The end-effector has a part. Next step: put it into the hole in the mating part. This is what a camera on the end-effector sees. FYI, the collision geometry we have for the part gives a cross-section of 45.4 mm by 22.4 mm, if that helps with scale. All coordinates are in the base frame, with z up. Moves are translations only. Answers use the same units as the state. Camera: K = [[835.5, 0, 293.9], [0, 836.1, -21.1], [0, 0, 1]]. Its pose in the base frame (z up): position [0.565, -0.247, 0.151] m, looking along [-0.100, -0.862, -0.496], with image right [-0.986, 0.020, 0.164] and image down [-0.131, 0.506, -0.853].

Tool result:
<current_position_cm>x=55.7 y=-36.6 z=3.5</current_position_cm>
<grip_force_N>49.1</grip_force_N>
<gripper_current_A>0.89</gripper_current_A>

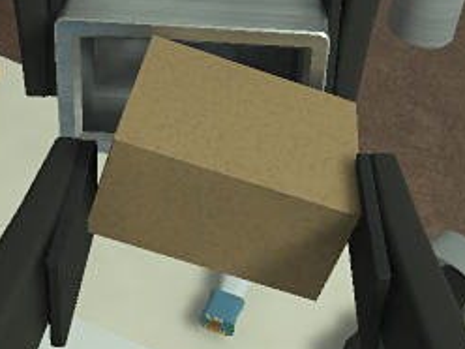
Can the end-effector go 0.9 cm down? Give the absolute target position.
x=55.7 y=-36.6 z=2.6
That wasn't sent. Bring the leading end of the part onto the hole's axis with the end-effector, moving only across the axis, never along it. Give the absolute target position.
x=56.8 y=-36.6 z=3.6
